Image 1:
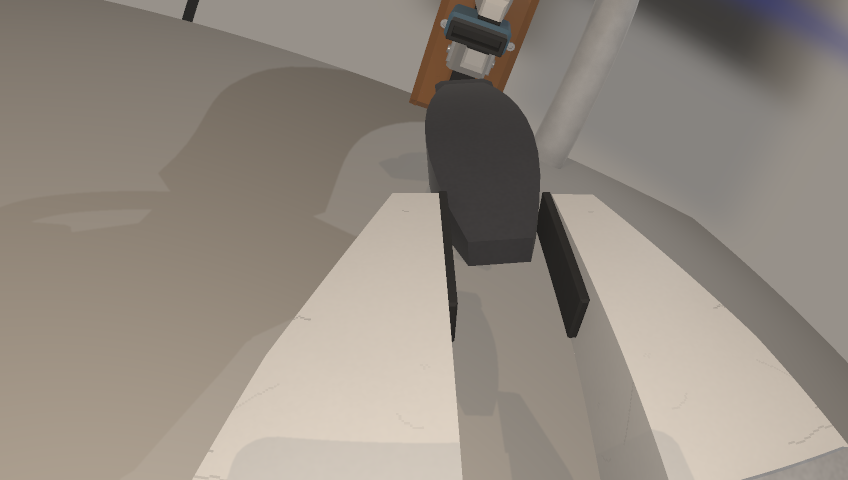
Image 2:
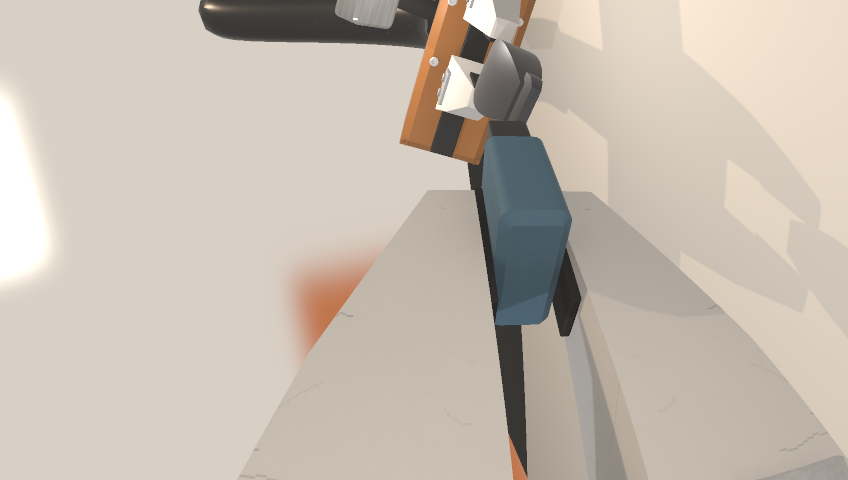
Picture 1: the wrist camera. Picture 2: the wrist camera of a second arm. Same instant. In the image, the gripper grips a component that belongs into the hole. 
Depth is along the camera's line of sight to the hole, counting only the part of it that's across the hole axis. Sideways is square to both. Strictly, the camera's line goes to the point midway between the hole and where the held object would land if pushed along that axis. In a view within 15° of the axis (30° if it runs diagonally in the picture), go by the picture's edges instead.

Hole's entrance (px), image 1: (476, 38)
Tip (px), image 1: (462, 83)
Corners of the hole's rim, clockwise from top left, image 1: (454, 25), (502, 42), (498, 52), (450, 35)
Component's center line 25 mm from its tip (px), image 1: (471, 119)
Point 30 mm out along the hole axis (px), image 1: (471, 60)
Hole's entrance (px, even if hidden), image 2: (502, 166)
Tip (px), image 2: (525, 112)
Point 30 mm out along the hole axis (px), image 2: (487, 103)
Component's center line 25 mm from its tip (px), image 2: (511, 89)
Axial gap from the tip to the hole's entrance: 25.2 mm
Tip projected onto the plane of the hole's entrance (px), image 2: (547, 167)
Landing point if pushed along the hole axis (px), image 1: (467, 62)
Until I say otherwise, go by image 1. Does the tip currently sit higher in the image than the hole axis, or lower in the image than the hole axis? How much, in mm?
8.5 mm lower
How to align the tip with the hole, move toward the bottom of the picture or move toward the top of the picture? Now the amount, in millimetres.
8.5 mm up
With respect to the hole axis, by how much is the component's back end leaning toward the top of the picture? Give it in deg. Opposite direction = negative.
-4
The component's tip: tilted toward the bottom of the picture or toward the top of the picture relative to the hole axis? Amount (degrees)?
4° up
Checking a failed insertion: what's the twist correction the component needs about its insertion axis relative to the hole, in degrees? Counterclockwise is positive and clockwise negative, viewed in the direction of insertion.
-21°
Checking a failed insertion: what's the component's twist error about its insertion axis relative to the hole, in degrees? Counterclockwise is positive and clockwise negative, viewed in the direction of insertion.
21°
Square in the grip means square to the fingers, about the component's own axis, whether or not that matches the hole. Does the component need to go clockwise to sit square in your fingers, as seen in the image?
Yes
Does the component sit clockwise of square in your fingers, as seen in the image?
No
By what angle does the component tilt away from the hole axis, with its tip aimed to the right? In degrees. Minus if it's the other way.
-9
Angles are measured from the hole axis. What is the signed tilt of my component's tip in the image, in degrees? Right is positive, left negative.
-9°
